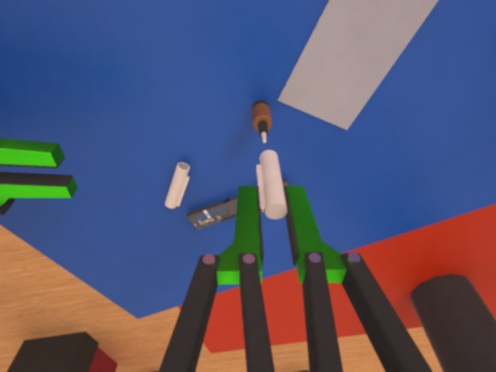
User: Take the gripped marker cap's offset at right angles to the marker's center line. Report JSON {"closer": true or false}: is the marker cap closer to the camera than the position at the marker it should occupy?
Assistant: {"closer": false}
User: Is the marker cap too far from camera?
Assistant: Yes
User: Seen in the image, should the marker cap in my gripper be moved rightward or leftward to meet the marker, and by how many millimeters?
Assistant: Leftward, 1 mm
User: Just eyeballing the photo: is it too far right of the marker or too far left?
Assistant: It's too far right.
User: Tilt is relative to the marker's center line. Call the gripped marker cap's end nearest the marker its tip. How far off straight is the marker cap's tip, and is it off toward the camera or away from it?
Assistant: 2°, toward the camera
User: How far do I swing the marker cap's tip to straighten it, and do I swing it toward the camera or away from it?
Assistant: 2°, away from the camera
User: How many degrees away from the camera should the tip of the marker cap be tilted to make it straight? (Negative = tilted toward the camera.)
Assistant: 2°
